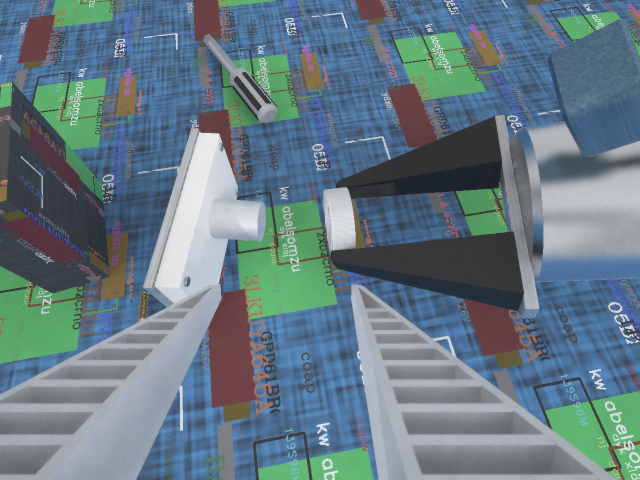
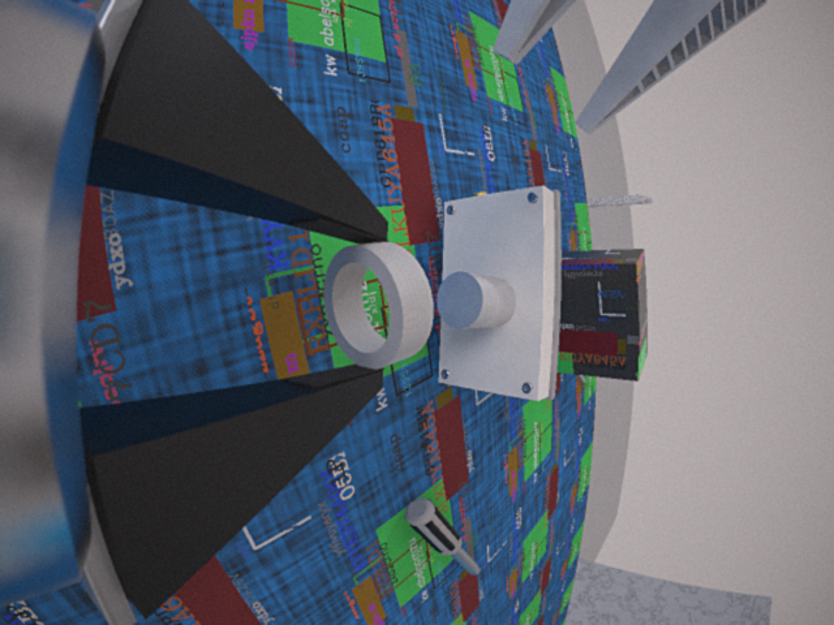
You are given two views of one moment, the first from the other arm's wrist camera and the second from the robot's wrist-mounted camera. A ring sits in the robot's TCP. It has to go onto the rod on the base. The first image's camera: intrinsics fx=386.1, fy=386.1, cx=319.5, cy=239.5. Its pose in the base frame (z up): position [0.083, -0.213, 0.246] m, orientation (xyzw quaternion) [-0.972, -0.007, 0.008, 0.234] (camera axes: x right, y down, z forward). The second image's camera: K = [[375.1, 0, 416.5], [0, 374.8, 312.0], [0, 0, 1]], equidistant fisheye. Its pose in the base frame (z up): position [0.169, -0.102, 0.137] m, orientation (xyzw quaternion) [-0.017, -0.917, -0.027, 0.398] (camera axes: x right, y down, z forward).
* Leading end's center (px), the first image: [327, 222]
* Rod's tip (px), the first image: [261, 221]
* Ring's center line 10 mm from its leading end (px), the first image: [344, 221]
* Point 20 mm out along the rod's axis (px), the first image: [294, 223]
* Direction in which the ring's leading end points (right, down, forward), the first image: [-0.99, 0.12, -0.06]
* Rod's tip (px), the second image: [458, 300]
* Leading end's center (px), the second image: [388, 301]
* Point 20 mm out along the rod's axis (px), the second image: [427, 298]
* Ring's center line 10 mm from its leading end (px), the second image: [366, 306]
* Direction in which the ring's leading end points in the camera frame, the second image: [0.68, -0.20, 0.71]
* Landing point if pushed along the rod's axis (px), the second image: [459, 304]
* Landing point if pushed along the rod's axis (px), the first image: [262, 218]

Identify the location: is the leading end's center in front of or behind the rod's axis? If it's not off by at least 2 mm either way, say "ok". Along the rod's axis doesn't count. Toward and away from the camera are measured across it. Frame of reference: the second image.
ok

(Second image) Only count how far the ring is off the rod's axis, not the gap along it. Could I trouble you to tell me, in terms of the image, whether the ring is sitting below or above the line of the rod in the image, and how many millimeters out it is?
Below, 2 mm

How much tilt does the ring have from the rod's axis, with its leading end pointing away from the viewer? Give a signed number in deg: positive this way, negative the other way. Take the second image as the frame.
0

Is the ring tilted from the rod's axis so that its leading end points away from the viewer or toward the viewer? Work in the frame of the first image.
Toward

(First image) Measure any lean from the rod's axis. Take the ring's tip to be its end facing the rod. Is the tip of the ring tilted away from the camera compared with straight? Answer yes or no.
no
